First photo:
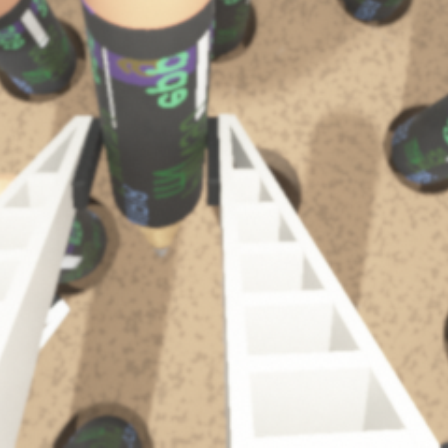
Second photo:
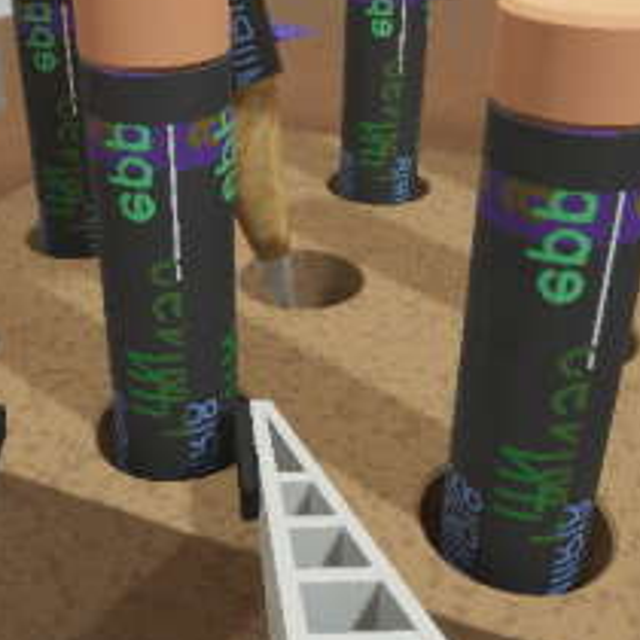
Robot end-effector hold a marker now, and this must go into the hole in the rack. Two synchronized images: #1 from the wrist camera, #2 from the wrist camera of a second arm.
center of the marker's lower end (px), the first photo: (161, 252)
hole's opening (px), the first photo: (256, 193)
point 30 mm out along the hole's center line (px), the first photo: (267, 180)
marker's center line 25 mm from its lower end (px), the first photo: (159, 210)
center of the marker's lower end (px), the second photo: (288, 308)
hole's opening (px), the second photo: (301, 275)
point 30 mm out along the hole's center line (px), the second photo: (302, 133)
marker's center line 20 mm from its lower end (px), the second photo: (256, 194)
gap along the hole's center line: 10 mm
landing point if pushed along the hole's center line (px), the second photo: (288, 356)
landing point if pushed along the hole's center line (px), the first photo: (163, 253)
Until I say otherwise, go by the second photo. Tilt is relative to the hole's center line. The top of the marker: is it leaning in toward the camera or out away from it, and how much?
Out away from the camera, 13 degrees
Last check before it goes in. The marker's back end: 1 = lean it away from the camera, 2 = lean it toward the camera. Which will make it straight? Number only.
2
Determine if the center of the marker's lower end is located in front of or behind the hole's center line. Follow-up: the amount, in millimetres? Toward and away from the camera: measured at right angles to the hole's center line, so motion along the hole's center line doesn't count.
in front, 29 mm
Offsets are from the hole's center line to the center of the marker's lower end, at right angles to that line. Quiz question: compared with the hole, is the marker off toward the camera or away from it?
Toward it
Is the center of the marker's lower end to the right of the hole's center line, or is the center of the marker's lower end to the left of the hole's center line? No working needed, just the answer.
left
